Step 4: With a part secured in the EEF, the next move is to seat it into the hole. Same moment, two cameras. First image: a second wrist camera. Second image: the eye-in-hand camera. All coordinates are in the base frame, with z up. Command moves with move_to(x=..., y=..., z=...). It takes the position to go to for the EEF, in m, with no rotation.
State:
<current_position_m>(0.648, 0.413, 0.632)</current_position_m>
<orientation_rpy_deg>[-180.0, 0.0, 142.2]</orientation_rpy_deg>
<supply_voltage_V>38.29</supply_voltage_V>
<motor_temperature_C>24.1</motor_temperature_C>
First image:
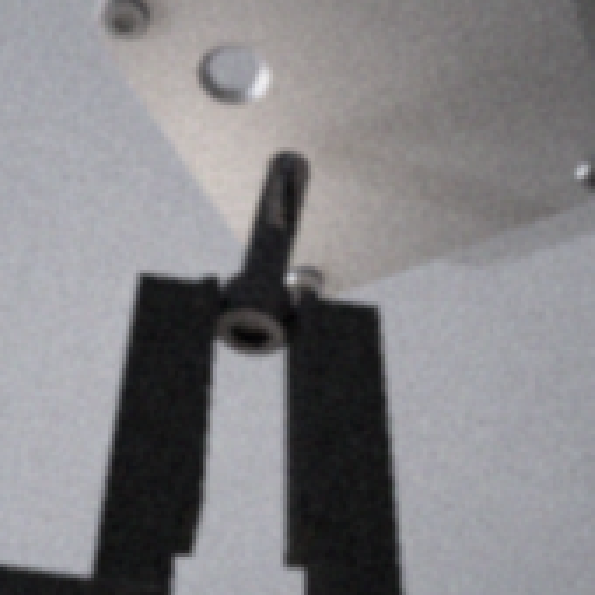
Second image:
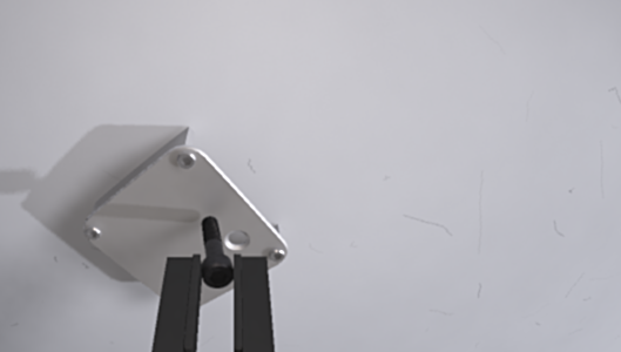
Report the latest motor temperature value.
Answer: 24.1 C

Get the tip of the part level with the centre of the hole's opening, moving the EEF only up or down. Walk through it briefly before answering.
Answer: Now at (0.648, 0.413, 0.632)
Move by (0.000, 0.000, -0.004)
x: 0.648 + 0.000 = 0.648
y: 0.413 + 0.000 = 0.413
z: 0.632 - 0.004 = 0.628
So: move_to(x=0.648, y=0.413, z=0.628)
